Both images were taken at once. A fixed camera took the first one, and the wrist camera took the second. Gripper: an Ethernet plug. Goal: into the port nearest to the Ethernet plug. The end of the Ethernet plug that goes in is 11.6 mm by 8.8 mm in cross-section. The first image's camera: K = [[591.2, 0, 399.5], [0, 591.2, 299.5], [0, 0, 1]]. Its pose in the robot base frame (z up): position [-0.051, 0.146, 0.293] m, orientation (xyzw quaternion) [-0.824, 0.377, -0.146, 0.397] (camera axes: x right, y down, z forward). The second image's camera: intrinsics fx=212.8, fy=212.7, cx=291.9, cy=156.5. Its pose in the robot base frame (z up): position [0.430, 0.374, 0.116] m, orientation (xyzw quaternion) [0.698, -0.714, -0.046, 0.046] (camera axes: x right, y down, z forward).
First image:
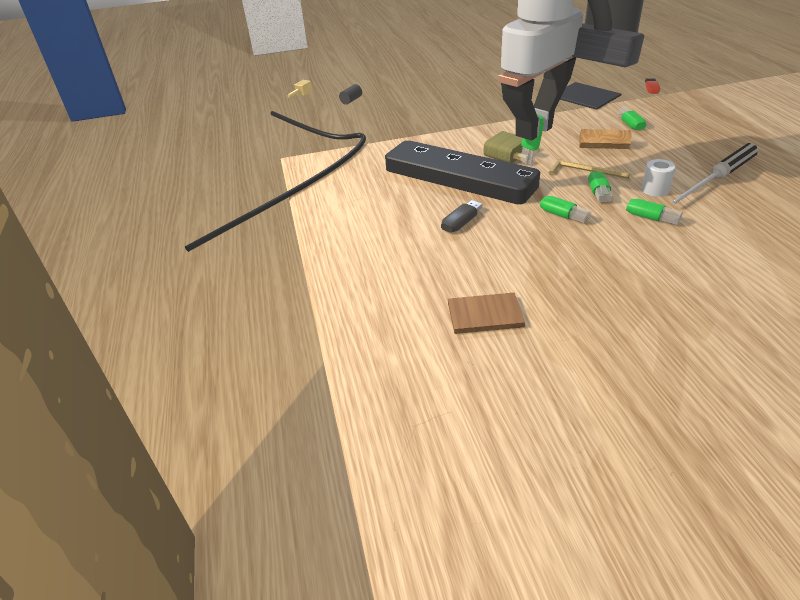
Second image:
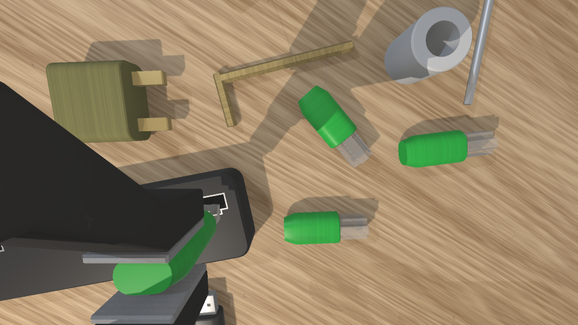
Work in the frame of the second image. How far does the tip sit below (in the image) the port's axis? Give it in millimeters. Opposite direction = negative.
-0.4
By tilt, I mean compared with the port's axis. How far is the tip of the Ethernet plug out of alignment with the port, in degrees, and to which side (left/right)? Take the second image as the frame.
5 degrees, left
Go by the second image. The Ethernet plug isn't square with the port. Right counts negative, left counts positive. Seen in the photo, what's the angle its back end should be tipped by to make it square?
5°
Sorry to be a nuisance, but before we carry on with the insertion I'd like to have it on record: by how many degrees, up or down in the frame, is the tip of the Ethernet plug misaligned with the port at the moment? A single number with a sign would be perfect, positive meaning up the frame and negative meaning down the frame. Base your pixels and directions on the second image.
-4°
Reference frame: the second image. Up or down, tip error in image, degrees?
Down 4°
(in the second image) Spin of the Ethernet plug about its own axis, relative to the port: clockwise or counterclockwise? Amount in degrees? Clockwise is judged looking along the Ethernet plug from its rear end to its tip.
11° clockwise
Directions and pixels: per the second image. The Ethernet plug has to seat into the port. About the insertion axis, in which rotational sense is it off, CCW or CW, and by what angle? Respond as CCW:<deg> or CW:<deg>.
CW:11
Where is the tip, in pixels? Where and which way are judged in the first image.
[527, 161]
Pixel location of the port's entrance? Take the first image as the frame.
[524, 172]
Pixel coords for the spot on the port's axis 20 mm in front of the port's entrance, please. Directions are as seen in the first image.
[526, 153]
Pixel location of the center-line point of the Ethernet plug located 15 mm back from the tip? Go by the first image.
[530, 146]
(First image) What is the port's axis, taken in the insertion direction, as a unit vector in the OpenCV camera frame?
[0.06, 0.76, 0.64]
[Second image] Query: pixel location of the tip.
[206, 211]
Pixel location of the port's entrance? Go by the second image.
[213, 203]
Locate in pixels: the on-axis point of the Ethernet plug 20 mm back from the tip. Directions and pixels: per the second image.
[187, 231]
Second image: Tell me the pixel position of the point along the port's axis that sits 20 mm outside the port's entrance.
[194, 220]
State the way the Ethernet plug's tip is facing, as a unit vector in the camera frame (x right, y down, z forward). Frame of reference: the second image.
[-0.08, -0.07, 0.99]
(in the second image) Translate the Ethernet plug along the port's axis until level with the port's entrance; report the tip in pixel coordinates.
[216, 202]
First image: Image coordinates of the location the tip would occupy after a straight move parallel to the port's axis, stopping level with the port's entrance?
[526, 173]
